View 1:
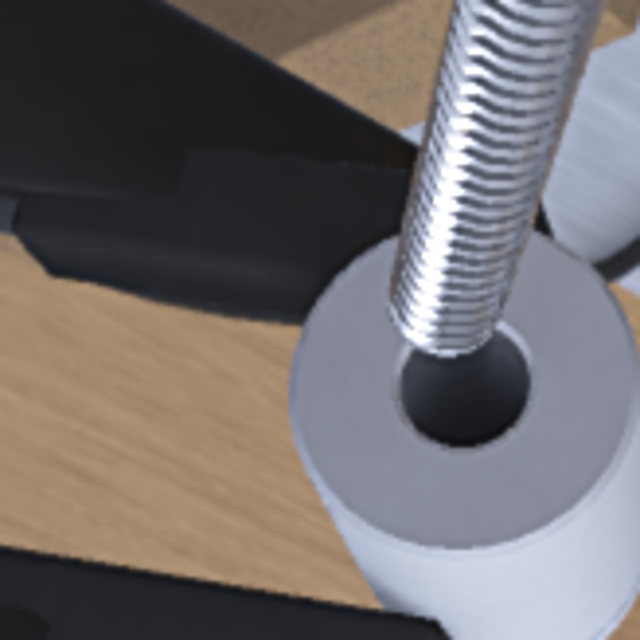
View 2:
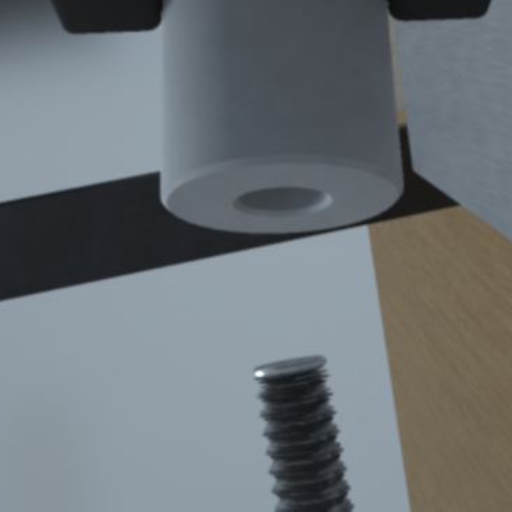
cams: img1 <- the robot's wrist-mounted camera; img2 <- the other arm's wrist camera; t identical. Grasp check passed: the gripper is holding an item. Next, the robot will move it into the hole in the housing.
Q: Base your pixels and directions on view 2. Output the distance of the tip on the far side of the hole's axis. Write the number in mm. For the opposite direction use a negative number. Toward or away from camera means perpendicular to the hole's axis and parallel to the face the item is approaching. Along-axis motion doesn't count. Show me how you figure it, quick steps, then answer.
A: View 2: tip at (288, 361), hole at (282, 202)
View 1: tip at (444, 304), hole at (464, 382)
Let g be the gap along the axis, d the offset away from view 2's camera, and s the offset to the right in view 2
s ≈ 0.0 mm
In view 2 it looks 10.1 mm out along the axis: 0.96 g + 0.3 d = 10.1
In view 1 it looks 0.1 mm across the axis (right is positive): 0.88 d + 0.47 s = 0.1
Solving: g = 10.5 mm, d = 0.1 mm
Final answer: 0.1
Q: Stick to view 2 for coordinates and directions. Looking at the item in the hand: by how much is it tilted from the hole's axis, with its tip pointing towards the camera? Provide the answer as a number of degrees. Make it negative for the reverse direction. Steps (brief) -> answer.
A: If it were straight, the item would be seen about 84° from end-on
It's seen about 94° from end-on
Its tail end leans 94 - 84 = 10° further from the camera, so its tip points nearer to the camera
Final answer: 10
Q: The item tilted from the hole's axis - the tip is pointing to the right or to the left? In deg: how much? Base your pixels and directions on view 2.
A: 8° left
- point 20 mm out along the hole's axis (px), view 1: (417, 220)
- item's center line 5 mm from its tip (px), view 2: (302, 442)
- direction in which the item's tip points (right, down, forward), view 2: [-0.17, -0.97, 0.15]
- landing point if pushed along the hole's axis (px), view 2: (282, 203)
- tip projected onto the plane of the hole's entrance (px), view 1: (466, 382)
